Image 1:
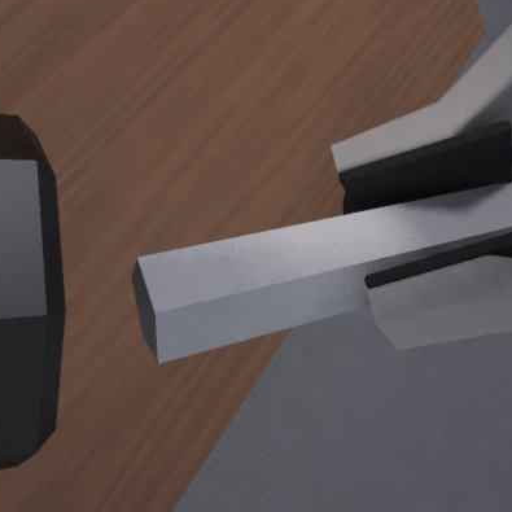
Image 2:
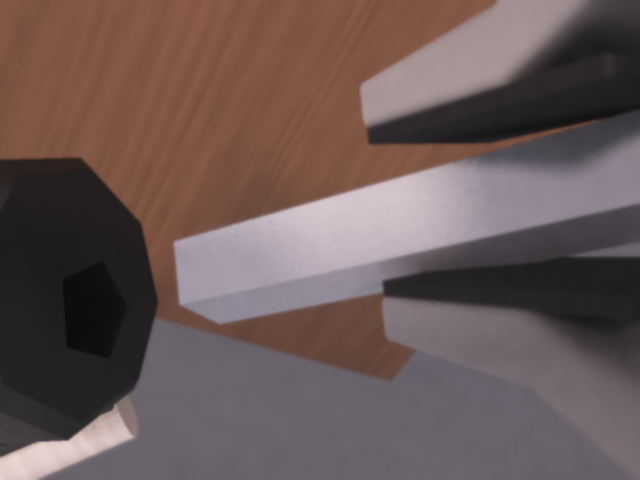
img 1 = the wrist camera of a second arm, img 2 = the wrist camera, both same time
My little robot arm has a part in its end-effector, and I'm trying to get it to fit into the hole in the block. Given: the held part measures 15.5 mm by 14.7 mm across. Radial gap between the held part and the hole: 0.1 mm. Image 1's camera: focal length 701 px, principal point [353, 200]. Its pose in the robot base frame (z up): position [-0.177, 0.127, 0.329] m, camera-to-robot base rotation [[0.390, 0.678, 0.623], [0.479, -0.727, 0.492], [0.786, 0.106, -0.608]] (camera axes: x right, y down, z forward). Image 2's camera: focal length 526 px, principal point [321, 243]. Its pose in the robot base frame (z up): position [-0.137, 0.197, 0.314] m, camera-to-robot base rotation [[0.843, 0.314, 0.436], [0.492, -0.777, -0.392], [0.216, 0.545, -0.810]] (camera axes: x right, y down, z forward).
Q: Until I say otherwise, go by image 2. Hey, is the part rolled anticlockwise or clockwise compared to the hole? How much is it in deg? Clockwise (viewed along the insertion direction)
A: 5° clockwise

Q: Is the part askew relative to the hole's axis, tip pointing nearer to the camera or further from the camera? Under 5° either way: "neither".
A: further

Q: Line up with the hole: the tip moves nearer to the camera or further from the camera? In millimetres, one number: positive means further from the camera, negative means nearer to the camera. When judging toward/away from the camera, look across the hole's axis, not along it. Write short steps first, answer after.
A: Image 2: tip at [204, 275], hole at [95, 310]
Image 1: tip at [144, 309], hole at [37, 320]
Let g be the gap along the axis, d the offset away from image 2's camera, and s the offset downward in image 2
s ≈ -3.4 mm
In image 2 it looks 16.3 mm out along the axis: 0.79 g + 0.61 d + 0.01 s = 16.3
In image 1 it looks 14.3 mm out along the axis: 0.99 g - 0.13 d + 0.06 s = 14.3
Solving: g = 15.5 mm, d = 6.7 mm
Final answer: -6.7
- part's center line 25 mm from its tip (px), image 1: [300, 272]
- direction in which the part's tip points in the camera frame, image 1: [-0.88, 0.17, -0.45]
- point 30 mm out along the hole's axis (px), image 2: [278, 289]
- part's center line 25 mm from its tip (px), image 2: [346, 241]
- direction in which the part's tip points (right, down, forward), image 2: [-0.89, 0.22, 0.40]
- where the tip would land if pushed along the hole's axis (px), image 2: [120, 286]
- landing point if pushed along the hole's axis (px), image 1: [28, 319]

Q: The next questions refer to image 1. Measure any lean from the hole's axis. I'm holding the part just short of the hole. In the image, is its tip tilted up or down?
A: Down

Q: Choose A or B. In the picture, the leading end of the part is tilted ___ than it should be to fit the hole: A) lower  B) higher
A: A
